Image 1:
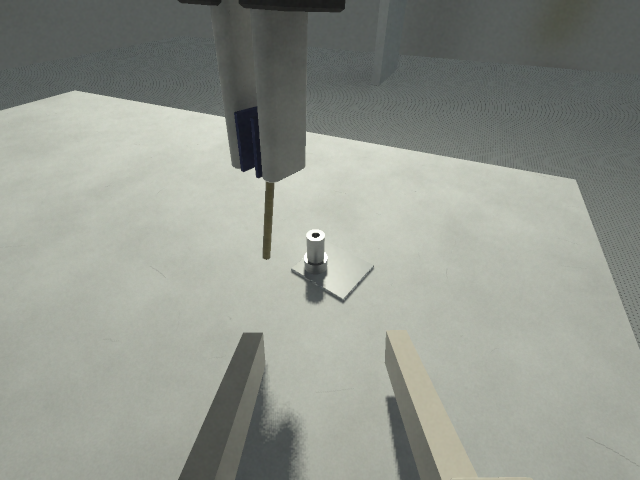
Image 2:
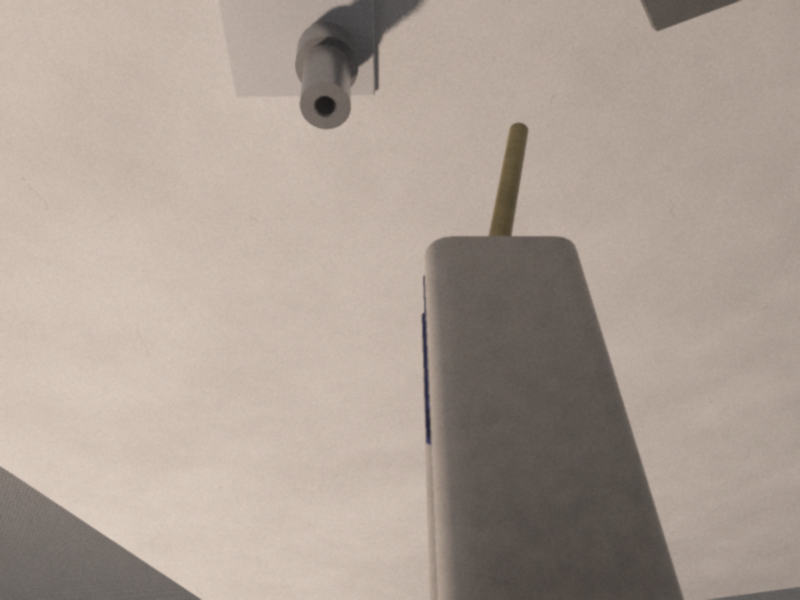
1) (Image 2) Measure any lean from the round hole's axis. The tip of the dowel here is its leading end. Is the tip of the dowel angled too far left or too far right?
Too far right
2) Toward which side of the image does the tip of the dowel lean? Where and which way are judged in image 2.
Right
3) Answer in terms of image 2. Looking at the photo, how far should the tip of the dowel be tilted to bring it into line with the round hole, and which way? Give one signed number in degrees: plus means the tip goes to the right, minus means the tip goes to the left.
-17°
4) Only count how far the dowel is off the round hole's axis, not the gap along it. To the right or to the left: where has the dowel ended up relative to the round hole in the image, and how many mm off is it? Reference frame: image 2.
To the right, 41 mm
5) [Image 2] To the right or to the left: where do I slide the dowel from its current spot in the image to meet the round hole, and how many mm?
To the left, 41 mm
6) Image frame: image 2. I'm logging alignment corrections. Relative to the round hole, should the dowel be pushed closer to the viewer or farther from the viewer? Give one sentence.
It should be pushed closer to the viewer.
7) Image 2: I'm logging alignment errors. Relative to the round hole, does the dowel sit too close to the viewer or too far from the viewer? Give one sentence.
It sits too far from the viewer.
